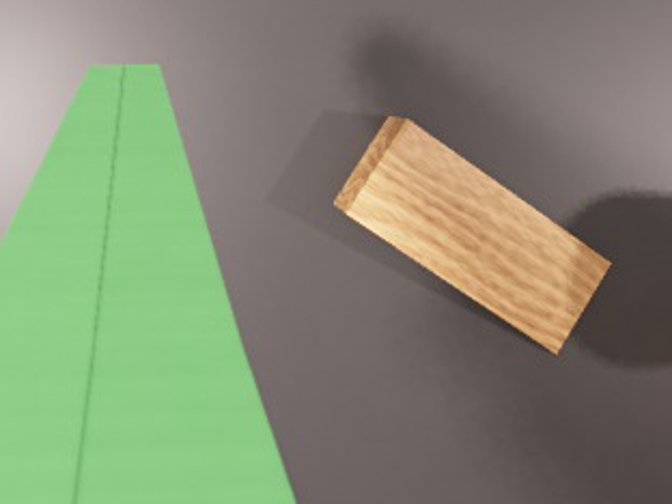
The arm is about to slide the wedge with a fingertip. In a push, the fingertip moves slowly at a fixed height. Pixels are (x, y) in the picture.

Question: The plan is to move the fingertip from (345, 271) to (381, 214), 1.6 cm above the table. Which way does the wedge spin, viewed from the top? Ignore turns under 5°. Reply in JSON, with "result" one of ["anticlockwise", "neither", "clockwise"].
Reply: {"result": "clockwise"}
